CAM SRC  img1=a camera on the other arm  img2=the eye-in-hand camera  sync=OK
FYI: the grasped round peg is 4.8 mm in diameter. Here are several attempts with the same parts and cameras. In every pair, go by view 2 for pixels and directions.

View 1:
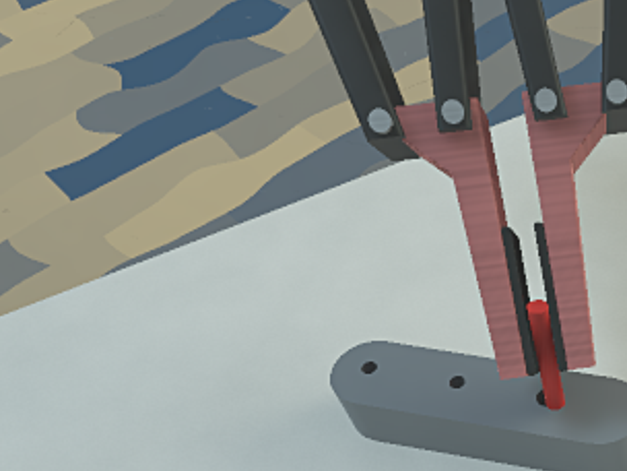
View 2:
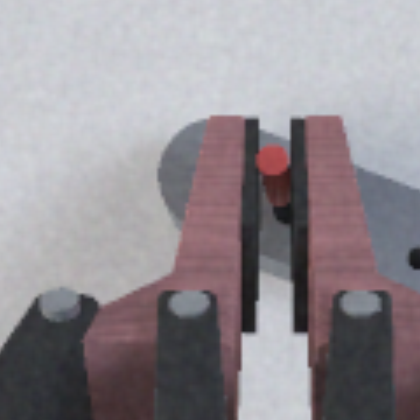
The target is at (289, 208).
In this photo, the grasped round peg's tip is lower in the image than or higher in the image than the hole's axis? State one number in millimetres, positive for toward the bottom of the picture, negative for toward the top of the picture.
-2.7

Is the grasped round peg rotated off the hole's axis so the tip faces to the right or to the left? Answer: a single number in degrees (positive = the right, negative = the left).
2

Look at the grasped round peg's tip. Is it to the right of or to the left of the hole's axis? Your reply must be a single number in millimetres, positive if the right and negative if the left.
-1.8

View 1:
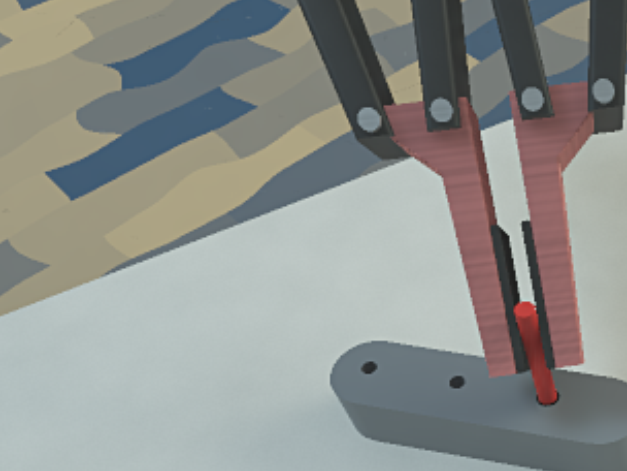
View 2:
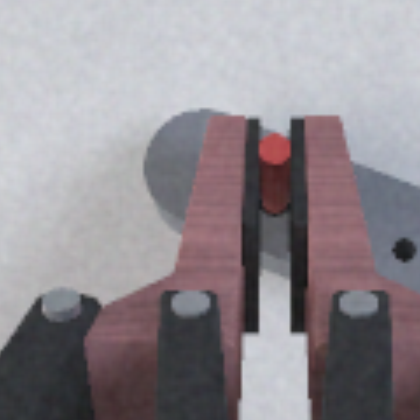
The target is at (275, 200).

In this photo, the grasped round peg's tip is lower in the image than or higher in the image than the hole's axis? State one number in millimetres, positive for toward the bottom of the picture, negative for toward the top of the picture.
0.0

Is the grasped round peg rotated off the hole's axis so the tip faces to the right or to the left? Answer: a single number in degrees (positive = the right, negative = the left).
0

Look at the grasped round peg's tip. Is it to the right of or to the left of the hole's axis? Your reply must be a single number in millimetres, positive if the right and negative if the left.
0.0

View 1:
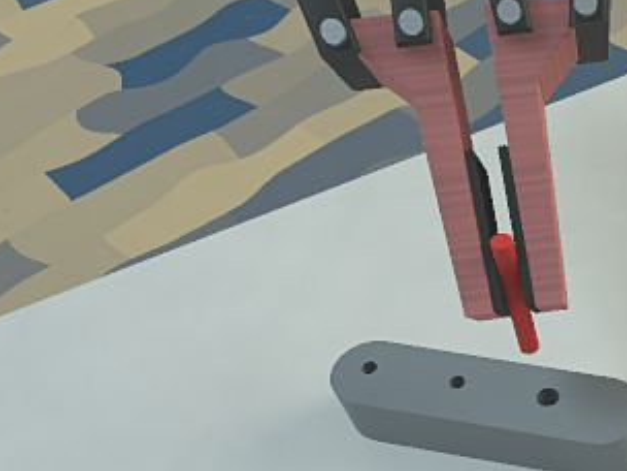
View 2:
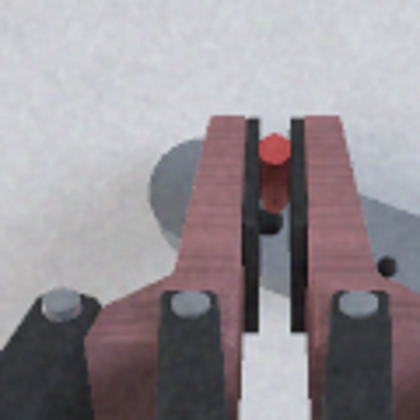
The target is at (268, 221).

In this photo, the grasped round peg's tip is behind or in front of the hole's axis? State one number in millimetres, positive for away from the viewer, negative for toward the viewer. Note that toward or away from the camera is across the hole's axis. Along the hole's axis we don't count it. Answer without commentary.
-1.0

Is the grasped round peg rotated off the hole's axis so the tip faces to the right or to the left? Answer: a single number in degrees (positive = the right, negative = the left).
0

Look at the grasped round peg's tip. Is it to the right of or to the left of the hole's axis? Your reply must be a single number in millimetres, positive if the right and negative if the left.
1.3

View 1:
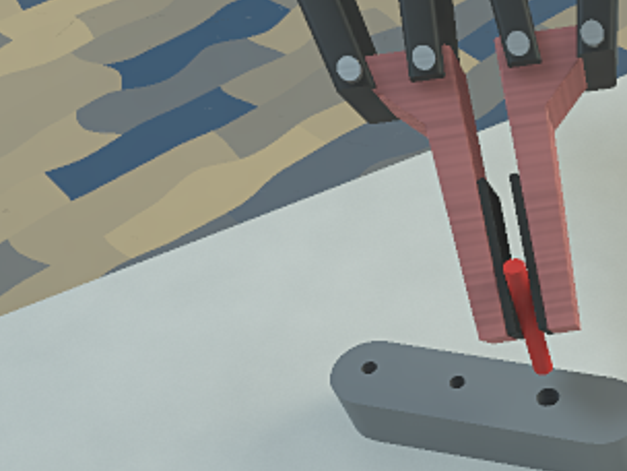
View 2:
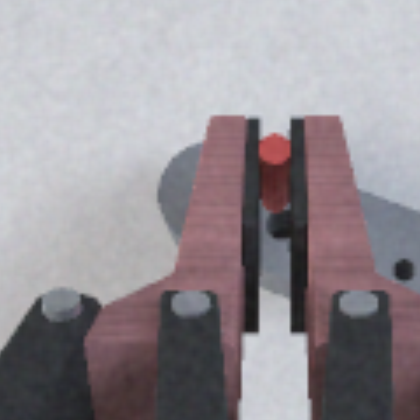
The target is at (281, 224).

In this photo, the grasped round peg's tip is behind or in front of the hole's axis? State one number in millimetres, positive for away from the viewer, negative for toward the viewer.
1.1

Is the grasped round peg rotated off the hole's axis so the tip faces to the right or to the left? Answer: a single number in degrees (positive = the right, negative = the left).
-1

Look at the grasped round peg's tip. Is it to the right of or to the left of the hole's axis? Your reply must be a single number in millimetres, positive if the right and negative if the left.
-0.8

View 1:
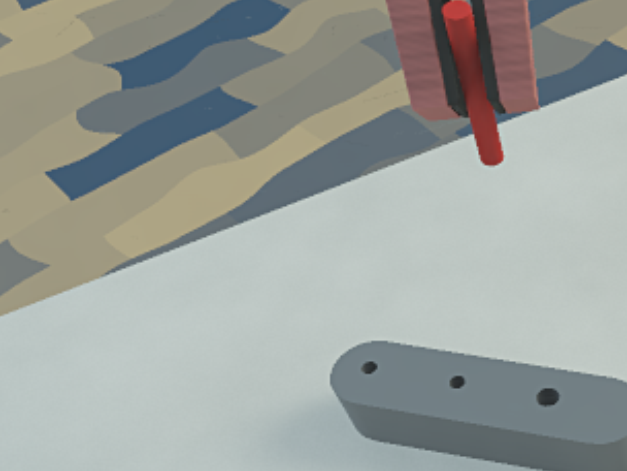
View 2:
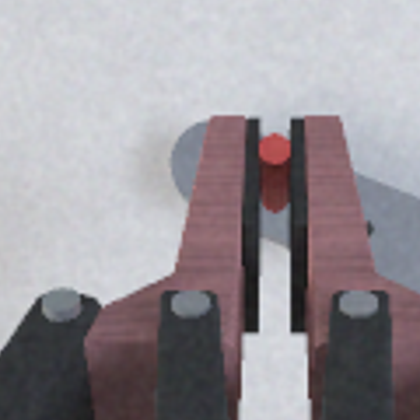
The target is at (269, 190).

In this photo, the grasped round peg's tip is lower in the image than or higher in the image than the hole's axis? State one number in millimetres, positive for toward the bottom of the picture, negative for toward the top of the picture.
10.6

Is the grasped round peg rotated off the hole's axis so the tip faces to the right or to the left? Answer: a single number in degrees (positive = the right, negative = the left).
1

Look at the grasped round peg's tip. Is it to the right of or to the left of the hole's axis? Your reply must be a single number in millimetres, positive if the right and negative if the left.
-0.2
